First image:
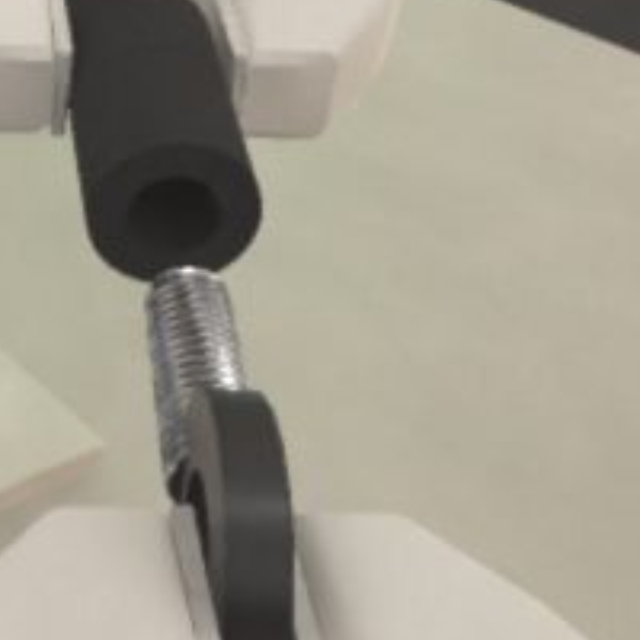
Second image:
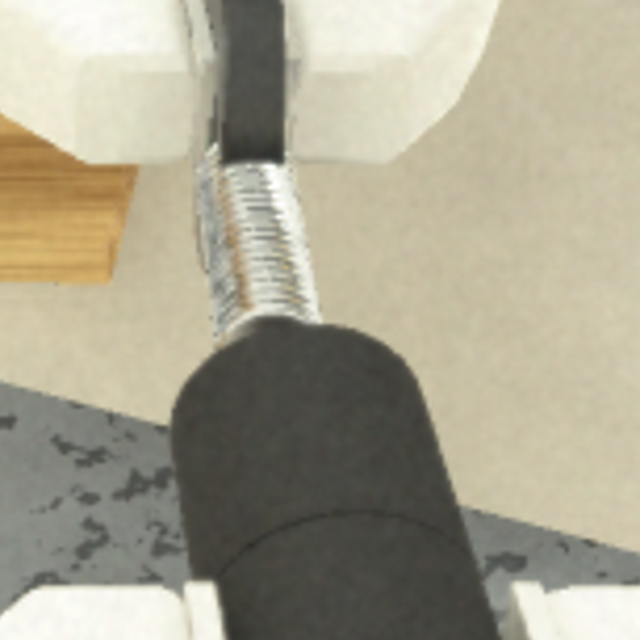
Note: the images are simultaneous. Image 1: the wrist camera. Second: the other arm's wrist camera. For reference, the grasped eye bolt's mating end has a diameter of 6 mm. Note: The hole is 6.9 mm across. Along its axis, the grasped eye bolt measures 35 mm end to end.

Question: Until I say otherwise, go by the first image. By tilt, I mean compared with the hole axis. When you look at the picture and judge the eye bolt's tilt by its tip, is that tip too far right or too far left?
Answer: The tip is too far right.

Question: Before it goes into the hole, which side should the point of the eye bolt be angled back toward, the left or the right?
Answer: It should be angled back toward the left.

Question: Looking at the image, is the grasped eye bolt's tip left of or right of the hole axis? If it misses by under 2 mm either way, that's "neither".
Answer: neither

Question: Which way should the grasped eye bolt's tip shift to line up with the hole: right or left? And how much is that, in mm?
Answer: 0 mm

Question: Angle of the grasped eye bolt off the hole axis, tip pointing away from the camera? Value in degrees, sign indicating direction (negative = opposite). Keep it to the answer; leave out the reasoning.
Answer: +1.0

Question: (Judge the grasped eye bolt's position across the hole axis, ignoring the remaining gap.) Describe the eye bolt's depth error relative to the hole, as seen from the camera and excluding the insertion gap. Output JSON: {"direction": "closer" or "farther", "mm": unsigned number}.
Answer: {"direction": "farther", "mm": 1}

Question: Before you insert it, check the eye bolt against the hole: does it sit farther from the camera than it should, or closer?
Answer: Farther
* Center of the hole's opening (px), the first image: [174, 215]
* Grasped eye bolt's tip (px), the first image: [187, 299]
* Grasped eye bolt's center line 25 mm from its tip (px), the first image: [227, 580]
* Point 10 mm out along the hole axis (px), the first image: [194, 304]
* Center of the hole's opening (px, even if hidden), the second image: [296, 425]
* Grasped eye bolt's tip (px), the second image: [271, 354]
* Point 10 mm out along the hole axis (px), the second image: [268, 304]
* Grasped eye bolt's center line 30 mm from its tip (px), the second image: [228, 67]
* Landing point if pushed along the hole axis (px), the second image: [293, 449]
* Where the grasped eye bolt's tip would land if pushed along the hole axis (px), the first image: [171, 232]

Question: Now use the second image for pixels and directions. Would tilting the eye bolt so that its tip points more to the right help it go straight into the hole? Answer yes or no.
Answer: yes

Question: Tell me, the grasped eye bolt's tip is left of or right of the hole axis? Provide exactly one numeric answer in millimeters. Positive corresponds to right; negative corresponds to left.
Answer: 0
